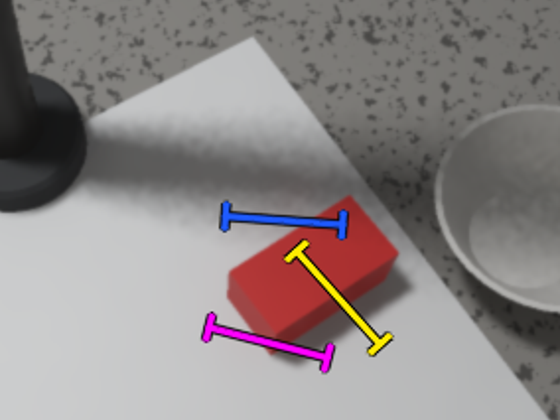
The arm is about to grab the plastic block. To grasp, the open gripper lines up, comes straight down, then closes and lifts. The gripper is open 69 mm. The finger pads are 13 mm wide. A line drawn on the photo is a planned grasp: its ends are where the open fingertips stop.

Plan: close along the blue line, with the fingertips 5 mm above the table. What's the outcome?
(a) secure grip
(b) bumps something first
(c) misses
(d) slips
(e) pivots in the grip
b
